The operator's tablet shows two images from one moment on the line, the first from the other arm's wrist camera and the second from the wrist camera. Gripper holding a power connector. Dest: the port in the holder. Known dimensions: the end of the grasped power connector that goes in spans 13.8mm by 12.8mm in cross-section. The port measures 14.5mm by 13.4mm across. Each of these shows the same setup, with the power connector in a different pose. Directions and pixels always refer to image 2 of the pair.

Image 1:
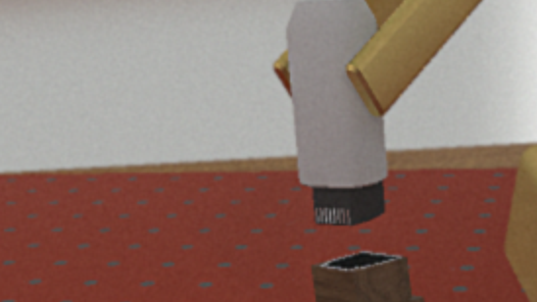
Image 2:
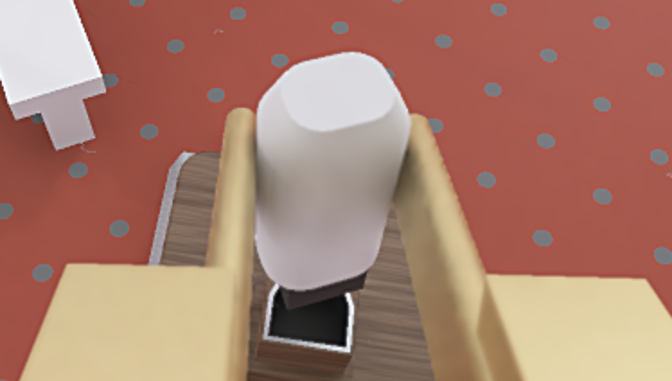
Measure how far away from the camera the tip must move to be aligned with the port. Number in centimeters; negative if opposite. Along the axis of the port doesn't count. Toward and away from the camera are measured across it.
-0.23

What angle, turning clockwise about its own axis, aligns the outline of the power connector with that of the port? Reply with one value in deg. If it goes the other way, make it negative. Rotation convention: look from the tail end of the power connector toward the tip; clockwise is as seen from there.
24.6
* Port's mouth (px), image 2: (310, 308)
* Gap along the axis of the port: 1.11 cm

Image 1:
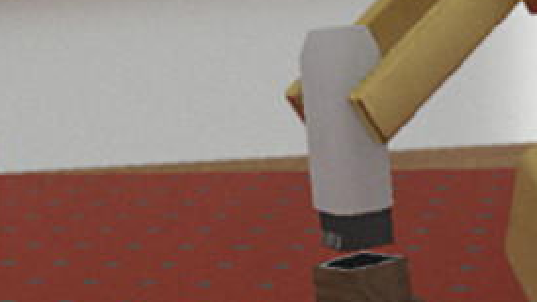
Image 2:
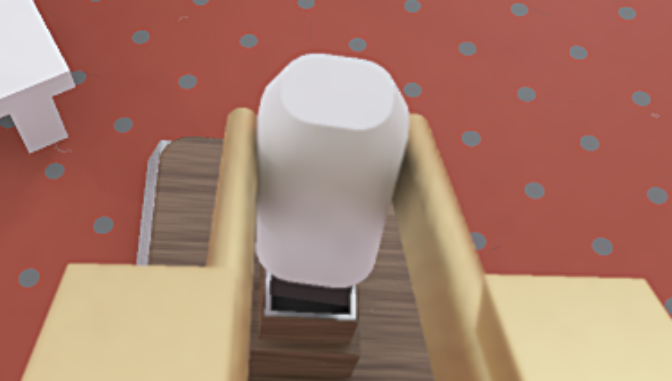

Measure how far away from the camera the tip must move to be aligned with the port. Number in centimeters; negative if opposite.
0.00

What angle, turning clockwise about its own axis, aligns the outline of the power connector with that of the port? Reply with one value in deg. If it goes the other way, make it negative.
-7.4
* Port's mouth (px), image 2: (310, 278)
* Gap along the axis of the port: 0.42 cm

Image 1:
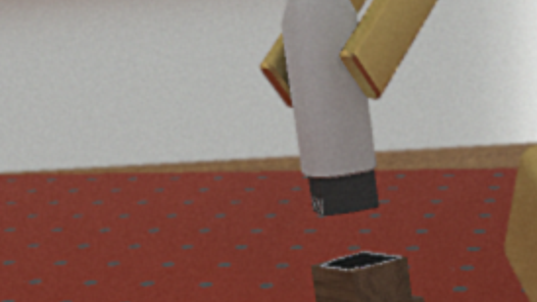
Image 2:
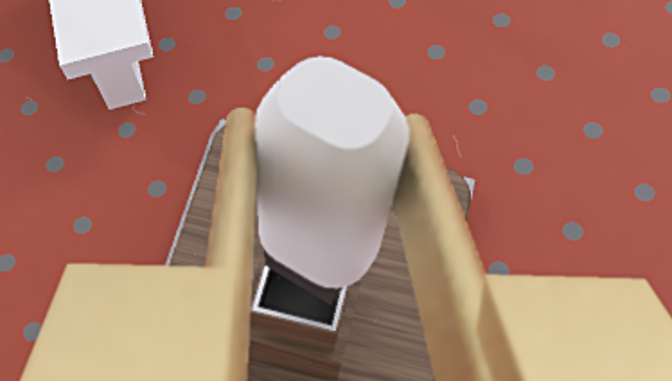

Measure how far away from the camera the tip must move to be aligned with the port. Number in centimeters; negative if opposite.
-0.04

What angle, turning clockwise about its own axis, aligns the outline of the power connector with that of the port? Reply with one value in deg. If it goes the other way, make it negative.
-17.7
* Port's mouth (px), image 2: (303, 284)
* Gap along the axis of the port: 1.27 cm

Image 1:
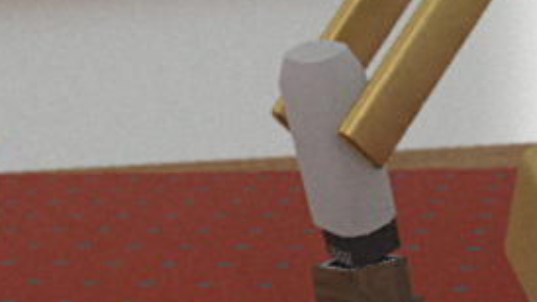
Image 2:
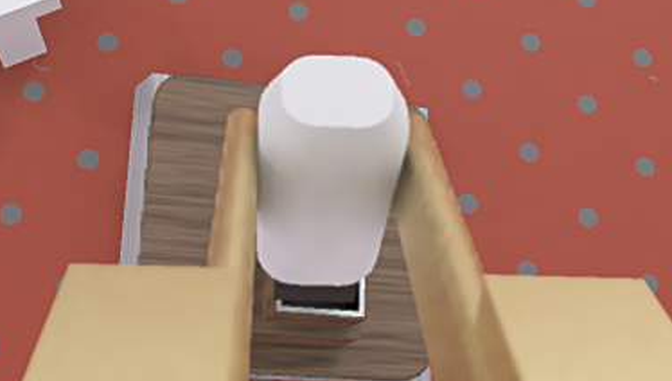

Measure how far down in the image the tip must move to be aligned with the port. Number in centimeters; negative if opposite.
0.00

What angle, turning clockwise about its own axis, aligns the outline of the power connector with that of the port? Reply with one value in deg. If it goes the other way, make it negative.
-0.7
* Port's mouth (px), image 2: (321, 272)
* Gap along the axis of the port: 0.25 cm

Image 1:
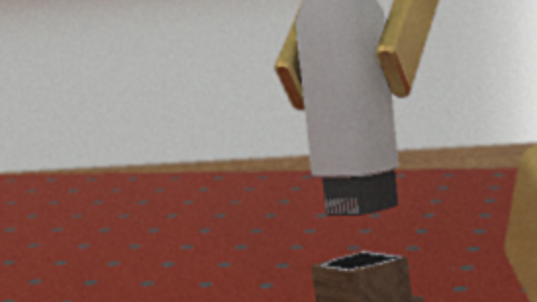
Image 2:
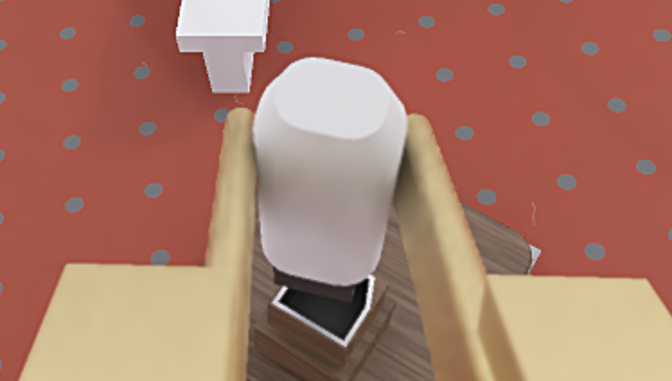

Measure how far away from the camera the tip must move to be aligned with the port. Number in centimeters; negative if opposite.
-0.04

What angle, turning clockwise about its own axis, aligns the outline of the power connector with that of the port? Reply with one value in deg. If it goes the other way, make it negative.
17.9
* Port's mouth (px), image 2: (329, 293)
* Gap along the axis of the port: 1.24 cm

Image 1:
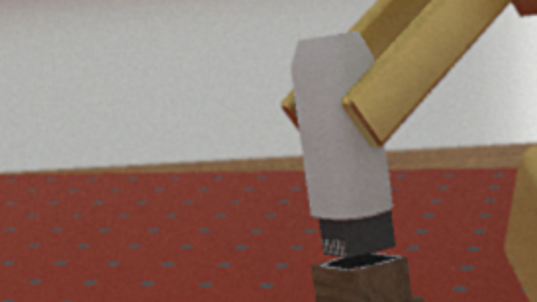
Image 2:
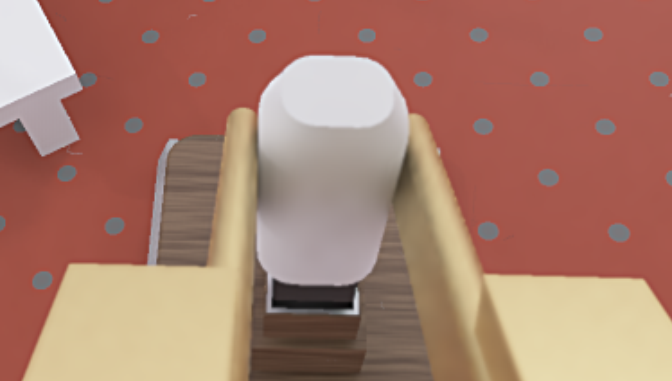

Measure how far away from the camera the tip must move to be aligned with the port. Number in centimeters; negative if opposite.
0.00

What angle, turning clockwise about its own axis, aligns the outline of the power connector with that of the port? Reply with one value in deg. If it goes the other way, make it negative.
0.0
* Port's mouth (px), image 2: (312, 274)
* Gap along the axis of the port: 0.26 cm
